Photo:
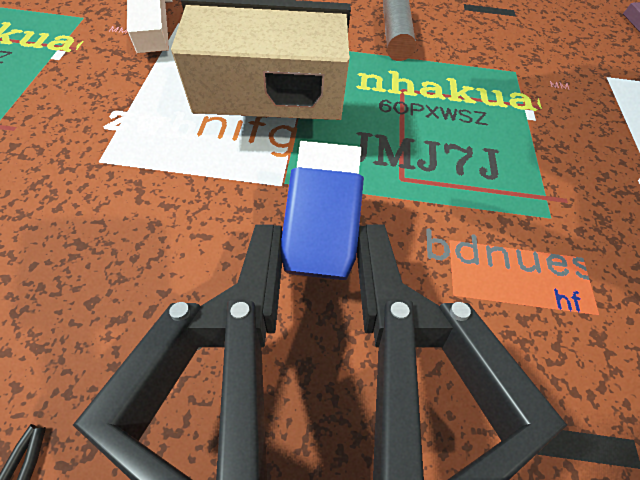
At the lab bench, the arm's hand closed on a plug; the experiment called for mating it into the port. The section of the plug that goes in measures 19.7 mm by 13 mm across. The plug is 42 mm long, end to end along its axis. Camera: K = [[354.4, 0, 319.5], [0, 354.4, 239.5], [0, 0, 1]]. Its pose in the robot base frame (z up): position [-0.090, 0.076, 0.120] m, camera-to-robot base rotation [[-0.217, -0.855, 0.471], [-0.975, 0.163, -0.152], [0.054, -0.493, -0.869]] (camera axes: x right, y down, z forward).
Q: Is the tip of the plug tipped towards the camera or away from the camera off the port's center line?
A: Towards

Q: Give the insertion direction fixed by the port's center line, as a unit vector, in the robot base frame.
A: [0.98, -0.22, 0.00]

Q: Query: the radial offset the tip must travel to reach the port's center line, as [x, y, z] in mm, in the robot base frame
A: [2.9, 13.0, 4.0]

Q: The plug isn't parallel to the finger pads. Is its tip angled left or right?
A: Right

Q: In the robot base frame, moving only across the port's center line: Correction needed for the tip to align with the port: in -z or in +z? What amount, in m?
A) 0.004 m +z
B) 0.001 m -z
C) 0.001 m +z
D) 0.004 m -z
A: A

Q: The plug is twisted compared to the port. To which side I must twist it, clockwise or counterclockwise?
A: Clockwise

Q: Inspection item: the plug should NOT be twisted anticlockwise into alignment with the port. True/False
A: True

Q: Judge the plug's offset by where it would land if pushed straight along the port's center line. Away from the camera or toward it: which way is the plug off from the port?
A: away

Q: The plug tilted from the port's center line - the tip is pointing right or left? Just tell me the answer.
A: Right

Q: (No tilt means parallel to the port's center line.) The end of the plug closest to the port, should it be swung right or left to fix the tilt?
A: It should be swung left.

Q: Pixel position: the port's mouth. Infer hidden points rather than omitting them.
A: (293, 90)

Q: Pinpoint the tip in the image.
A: (330, 152)

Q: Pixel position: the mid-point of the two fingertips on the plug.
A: (320, 235)

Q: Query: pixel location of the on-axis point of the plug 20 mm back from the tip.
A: (323, 208)

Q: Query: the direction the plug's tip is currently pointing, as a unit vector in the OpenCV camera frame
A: [0.11, -0.98, 0.18]

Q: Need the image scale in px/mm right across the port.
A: 2.7

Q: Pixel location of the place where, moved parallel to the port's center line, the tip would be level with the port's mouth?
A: (329, 101)

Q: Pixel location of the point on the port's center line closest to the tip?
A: (291, 142)
